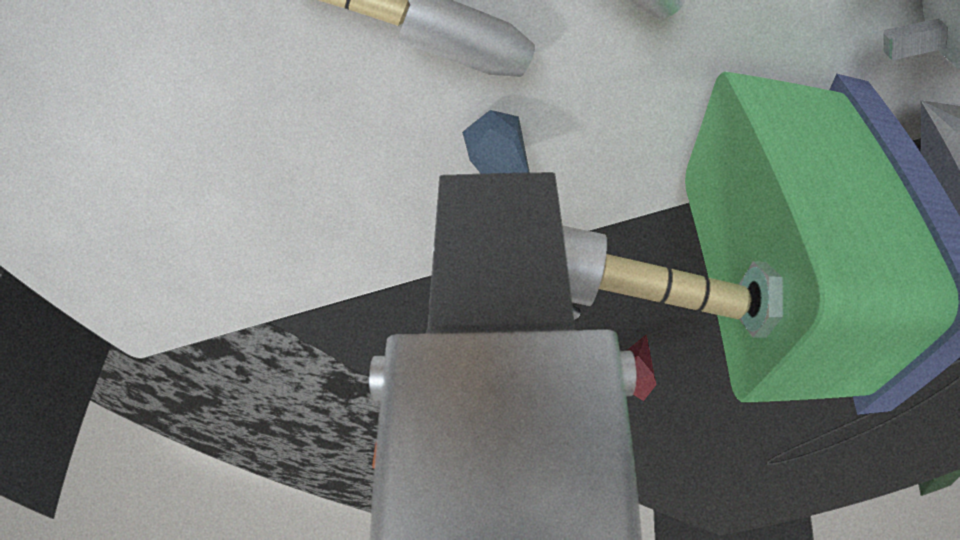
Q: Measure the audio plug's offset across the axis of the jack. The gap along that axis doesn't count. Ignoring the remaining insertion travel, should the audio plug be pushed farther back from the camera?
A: Yes.
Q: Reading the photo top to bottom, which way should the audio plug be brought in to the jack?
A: Toward the top
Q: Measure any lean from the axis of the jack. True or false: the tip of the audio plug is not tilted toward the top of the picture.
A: True
